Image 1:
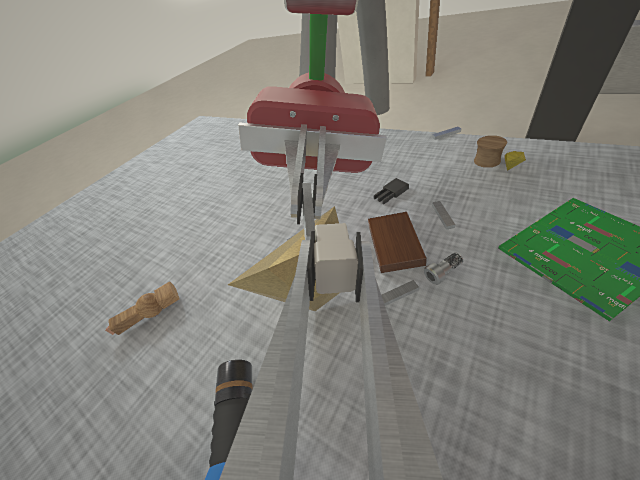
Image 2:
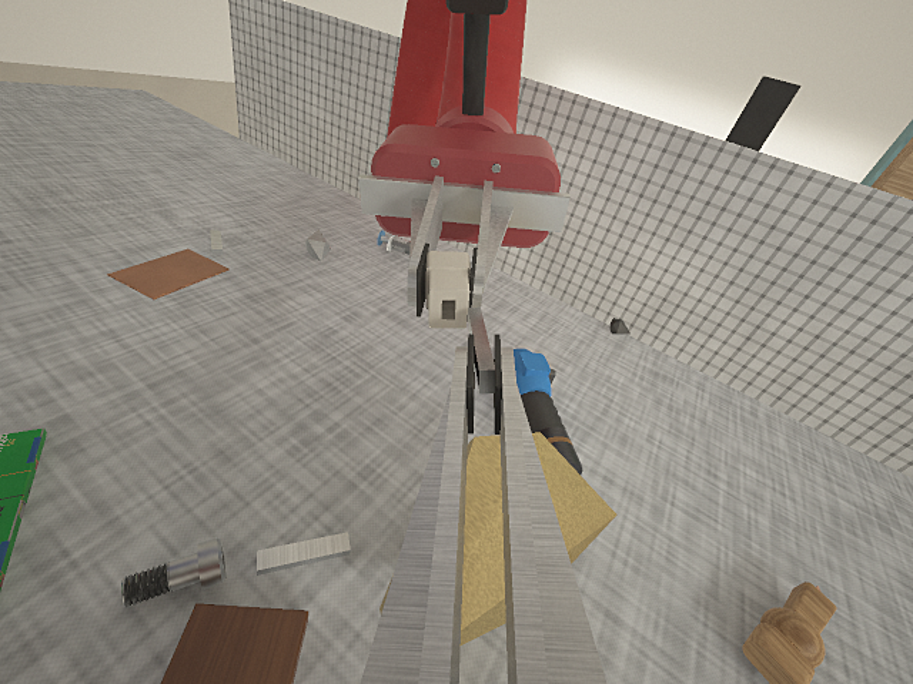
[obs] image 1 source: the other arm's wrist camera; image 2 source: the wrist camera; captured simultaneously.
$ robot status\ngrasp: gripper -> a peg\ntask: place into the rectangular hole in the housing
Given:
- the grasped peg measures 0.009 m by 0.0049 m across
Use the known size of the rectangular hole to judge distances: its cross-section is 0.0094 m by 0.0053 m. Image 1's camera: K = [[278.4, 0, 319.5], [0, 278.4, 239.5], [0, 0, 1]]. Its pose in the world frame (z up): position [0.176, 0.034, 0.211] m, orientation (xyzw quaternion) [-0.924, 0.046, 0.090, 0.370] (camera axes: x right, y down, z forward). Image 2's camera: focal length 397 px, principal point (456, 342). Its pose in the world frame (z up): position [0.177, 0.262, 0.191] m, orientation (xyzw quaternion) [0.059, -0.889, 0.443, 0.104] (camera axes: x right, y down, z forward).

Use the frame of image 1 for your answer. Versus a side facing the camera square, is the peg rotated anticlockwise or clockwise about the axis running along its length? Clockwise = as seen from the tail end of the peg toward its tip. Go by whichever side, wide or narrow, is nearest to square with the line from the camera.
anticlockwise
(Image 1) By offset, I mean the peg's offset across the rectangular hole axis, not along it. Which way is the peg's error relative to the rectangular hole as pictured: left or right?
Left
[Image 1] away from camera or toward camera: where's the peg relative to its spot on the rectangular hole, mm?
away from camera, 2.0 mm
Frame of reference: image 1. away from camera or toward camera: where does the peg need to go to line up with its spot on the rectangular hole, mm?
toward camera, 2.0 mm
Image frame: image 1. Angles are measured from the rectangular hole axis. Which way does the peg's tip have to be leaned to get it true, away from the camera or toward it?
Toward
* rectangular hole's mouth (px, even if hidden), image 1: (330, 238)
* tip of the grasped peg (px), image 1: (310, 241)
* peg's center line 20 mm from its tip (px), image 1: (308, 213)
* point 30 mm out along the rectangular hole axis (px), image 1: (325, 204)
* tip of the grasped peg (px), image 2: (474, 318)
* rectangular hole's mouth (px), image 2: (448, 310)
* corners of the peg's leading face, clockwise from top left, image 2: (467, 308), (480, 307), (480, 327), (468, 328)
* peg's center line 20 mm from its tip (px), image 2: (480, 345)
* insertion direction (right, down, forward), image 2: [-0.04, -0.66, 0.75]
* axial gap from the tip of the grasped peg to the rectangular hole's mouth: 1.3 mm
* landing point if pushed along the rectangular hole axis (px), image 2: (474, 316)
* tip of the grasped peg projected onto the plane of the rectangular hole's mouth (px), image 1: (310, 243)
